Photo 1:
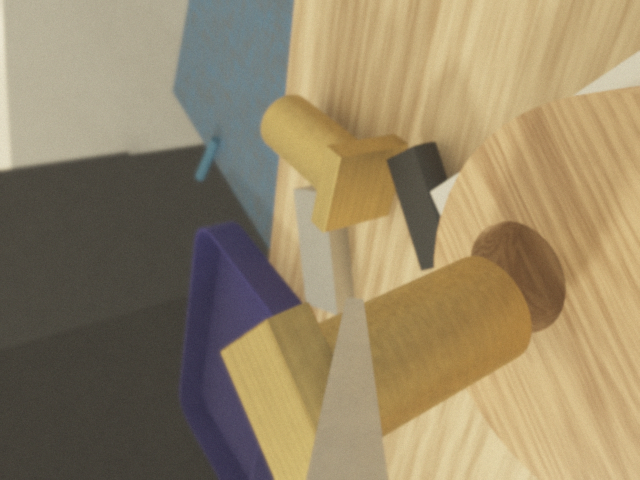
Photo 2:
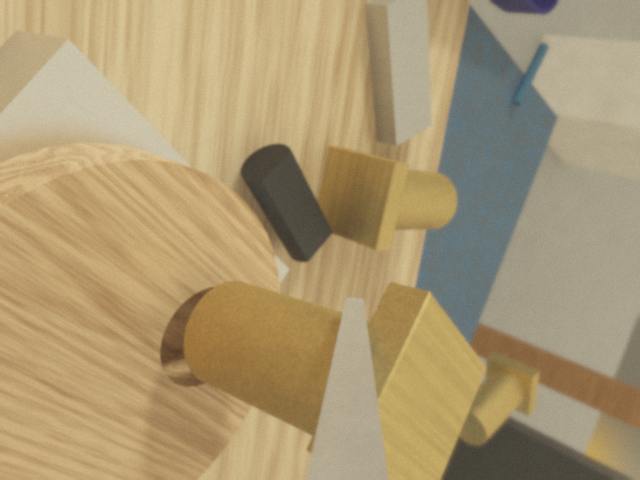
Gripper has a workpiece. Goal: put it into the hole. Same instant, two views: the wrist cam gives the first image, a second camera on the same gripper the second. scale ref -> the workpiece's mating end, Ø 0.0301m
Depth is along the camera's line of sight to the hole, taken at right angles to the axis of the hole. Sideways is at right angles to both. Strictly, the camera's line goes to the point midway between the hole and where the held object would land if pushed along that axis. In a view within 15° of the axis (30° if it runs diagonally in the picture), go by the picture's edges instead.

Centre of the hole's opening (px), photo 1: x=514, y=277
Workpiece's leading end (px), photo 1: x=486, y=308
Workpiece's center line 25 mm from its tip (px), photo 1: x=417, y=344
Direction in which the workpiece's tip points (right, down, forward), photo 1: [0.83, -0.31, 0.47]
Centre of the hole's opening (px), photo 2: x=206, y=337
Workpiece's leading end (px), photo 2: x=227, y=332
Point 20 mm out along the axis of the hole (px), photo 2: x=249, y=364
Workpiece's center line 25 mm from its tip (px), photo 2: x=289, y=357
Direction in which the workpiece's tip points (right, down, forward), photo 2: [-0.75, -0.15, 0.65]
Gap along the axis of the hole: 10.7 mm
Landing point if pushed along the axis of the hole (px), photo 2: x=204, y=318
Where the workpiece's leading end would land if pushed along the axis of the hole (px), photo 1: x=511, y=297

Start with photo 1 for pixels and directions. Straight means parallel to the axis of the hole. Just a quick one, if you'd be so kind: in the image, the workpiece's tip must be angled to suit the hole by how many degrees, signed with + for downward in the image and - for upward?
+4°

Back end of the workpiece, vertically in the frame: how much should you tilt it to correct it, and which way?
4°, up

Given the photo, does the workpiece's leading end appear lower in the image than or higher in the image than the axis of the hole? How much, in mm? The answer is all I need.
4.9 mm lower

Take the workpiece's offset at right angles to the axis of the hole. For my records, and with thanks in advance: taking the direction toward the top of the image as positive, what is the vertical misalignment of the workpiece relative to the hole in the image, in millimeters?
-4.9 mm

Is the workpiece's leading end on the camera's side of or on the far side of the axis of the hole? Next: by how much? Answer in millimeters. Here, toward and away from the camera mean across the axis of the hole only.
4.0 mm to the far side

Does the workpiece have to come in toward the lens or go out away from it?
in

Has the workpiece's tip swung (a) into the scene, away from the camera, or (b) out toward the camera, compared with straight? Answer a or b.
b

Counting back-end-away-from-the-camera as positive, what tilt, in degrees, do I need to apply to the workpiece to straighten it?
-6 degrees

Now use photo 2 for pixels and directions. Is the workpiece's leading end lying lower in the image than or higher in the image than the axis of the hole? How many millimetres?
4.2 mm higher

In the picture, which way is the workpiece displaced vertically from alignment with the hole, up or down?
Up
